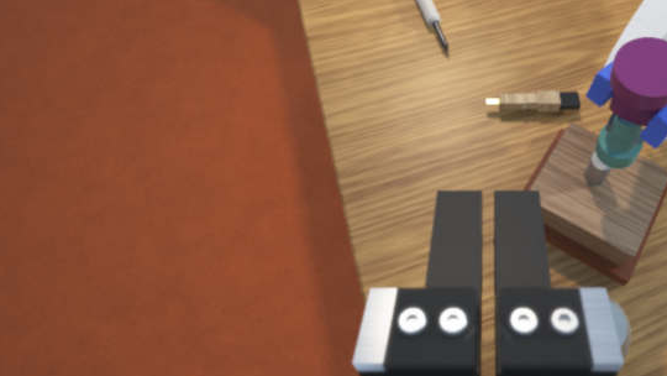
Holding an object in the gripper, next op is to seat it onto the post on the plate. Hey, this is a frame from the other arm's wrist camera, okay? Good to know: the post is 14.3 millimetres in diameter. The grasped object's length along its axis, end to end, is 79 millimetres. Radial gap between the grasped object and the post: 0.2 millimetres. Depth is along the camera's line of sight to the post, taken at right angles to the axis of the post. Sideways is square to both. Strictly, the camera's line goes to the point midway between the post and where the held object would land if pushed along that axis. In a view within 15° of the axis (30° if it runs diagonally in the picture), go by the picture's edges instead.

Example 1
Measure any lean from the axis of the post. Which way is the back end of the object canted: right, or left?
It's canted left.

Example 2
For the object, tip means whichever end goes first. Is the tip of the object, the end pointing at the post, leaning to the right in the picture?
Yes

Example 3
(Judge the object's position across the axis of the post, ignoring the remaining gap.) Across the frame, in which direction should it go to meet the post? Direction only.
left

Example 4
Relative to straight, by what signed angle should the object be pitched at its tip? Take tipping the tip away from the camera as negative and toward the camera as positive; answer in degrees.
+7.3°

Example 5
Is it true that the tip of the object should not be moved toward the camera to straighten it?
No

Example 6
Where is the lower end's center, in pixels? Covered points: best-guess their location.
(616, 150)

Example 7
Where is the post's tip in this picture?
(603, 160)

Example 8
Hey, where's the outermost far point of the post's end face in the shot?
(608, 151)

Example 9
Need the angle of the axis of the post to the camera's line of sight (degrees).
33.2°

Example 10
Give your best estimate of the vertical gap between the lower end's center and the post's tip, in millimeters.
15.5 mm

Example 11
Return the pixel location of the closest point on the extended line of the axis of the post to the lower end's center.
(610, 146)

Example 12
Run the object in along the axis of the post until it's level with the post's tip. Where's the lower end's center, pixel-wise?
(609, 163)

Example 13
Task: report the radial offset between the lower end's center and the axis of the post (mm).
3.7 mm
